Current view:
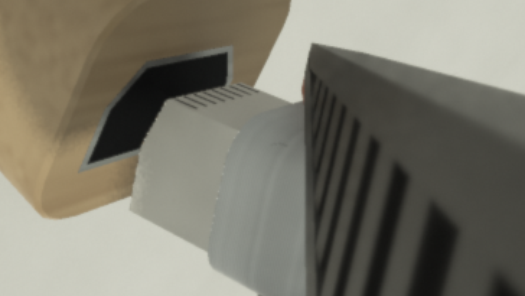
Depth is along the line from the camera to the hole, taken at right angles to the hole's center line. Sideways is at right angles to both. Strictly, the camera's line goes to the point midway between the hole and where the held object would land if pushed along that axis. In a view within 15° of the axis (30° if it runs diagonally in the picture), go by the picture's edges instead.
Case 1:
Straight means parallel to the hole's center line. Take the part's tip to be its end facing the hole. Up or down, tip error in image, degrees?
Down 14.9°
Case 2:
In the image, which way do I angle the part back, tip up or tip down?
Tip up
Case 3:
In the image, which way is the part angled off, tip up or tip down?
Tip down
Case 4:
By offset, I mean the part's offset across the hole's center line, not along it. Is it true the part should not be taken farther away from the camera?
Yes
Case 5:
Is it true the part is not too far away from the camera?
No
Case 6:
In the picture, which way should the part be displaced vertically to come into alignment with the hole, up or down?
Up
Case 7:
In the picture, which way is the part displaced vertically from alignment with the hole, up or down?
Down
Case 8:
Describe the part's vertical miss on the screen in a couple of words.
Too far down
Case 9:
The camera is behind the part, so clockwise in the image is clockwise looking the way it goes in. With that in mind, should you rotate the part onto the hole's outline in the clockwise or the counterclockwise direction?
Rotate it in the counterclockwise direction.
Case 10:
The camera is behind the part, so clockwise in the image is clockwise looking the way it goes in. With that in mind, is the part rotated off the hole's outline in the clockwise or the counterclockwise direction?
It's rotated off in the clockwise direction.
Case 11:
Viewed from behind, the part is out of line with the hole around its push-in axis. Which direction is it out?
Clockwise
